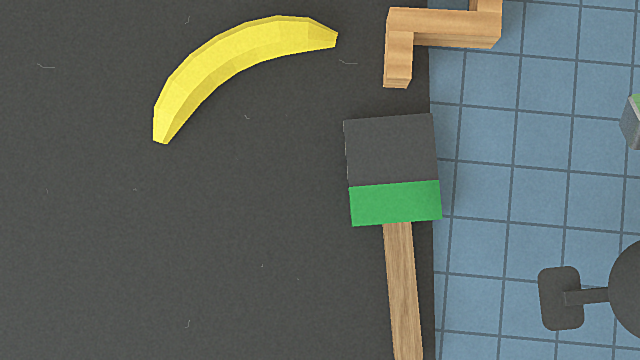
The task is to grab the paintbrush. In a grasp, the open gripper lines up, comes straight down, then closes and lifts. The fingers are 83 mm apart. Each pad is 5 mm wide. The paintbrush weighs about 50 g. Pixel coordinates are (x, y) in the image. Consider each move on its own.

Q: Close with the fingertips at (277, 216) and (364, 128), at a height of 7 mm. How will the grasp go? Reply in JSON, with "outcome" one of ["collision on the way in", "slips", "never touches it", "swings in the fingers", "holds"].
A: {"outcome": "collision on the way in"}

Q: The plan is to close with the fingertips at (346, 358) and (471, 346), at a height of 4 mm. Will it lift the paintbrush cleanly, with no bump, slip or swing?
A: Yes.

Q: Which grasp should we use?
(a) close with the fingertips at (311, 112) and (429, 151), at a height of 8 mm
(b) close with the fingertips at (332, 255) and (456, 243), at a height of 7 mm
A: (b)

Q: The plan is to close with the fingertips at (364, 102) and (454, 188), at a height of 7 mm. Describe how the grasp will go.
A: It slips out as the fingers close.

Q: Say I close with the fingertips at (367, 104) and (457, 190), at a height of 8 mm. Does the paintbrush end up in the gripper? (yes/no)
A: no

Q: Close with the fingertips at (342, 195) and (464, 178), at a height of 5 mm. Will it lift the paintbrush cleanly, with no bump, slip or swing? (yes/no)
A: yes

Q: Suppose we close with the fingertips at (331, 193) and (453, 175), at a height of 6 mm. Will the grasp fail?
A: No

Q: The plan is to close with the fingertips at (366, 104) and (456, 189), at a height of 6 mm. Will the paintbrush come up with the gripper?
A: No
